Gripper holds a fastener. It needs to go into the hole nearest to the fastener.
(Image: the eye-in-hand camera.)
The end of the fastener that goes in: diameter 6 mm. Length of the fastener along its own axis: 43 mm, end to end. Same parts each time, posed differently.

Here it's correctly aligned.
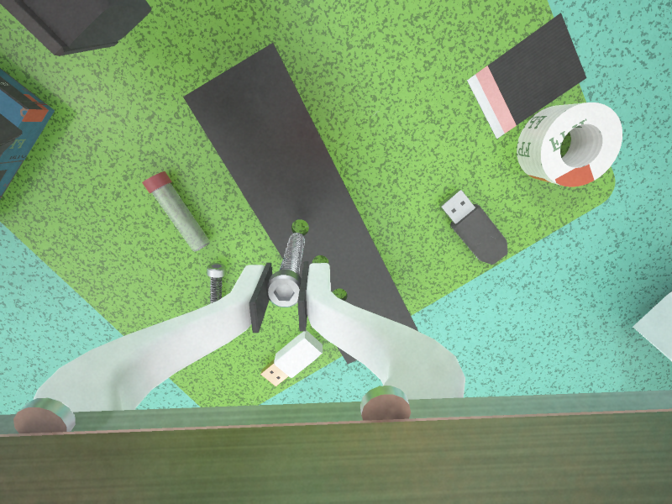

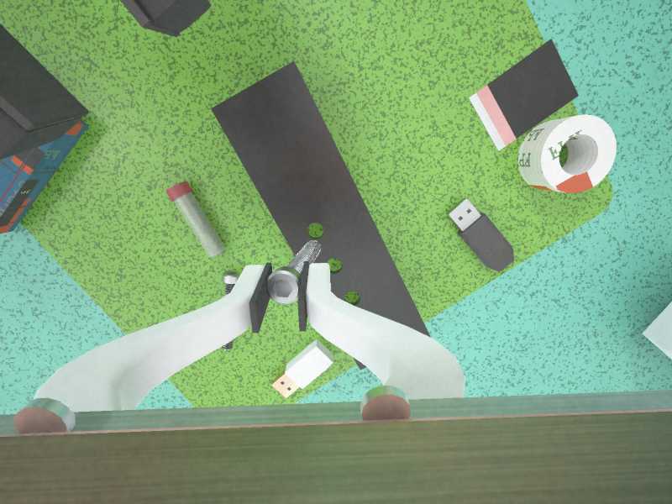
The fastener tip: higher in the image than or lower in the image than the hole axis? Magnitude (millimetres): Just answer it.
lower, 2 mm

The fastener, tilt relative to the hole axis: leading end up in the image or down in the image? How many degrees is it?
up, 0.6 deg

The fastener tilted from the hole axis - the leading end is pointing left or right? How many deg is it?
right, 8.4 deg
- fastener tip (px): (313, 247)
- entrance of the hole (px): (315, 231)
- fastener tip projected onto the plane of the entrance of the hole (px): (315, 235)

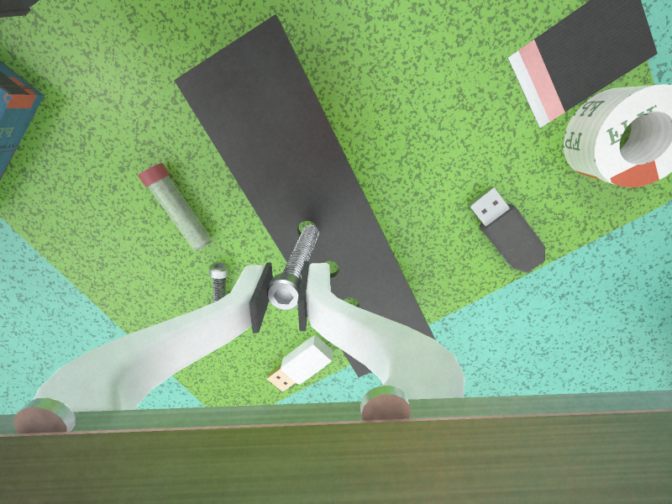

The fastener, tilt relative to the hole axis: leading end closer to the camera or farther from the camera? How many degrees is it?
closer, 4.1 deg

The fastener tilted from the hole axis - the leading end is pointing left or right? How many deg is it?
right, 2.7 deg
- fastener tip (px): (311, 231)
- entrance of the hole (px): (307, 230)
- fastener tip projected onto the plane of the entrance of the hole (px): (311, 231)

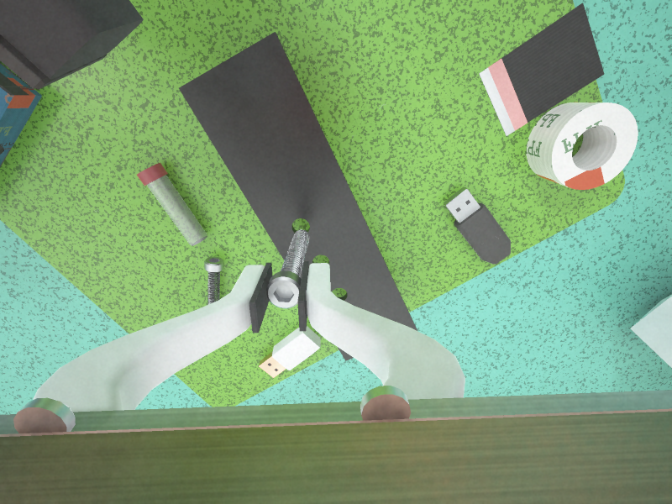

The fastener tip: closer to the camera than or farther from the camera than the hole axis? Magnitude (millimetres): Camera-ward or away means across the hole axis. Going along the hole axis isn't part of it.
closer, 1 mm

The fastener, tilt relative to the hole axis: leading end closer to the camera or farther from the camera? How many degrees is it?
farther, 1.2 deg

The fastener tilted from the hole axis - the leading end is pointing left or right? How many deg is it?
right, 2.7 deg
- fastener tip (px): (301, 236)
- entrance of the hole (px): (300, 227)
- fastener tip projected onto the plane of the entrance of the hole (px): (303, 225)

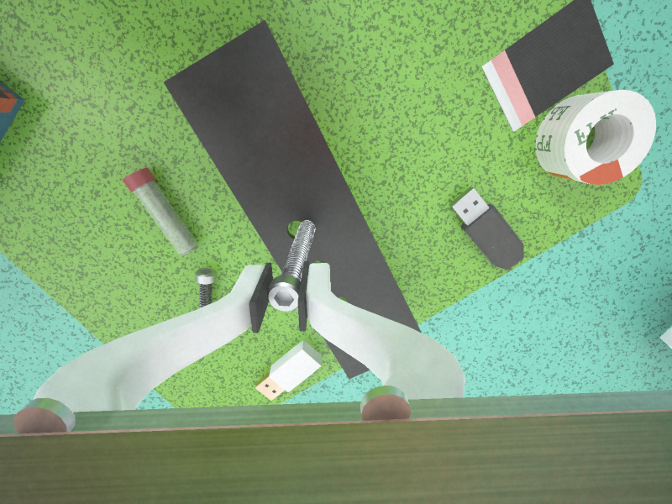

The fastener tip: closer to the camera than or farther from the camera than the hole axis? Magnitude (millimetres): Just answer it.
closer, 3 mm

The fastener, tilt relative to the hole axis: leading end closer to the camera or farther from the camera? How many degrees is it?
closer, 10.3 deg

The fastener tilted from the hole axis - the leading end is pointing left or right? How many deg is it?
right, 3.2 deg
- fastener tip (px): (307, 227)
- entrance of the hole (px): (296, 230)
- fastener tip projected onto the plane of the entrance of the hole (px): (307, 225)

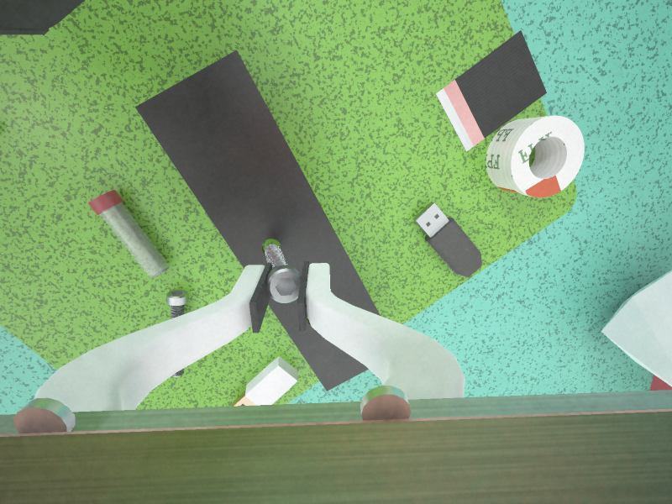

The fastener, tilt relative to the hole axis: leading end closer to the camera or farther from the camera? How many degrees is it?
farther, 6.1 deg

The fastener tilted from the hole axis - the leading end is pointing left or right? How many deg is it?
left, 5.6 deg
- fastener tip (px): (272, 251)
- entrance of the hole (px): (271, 247)
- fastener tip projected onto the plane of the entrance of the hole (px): (273, 248)

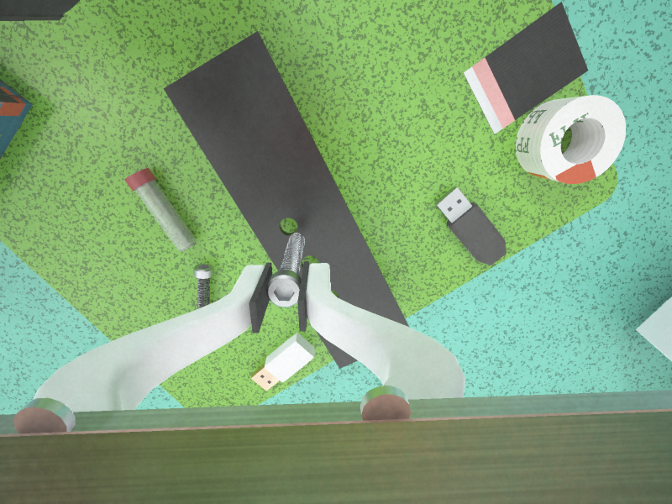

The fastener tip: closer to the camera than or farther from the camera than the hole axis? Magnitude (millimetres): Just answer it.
farther, 1 mm

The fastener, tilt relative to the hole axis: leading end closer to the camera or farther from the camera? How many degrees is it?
0.0 deg

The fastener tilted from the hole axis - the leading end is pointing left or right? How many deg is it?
0.0 deg
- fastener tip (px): (297, 239)
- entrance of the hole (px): (288, 226)
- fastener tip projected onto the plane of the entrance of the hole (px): (299, 232)
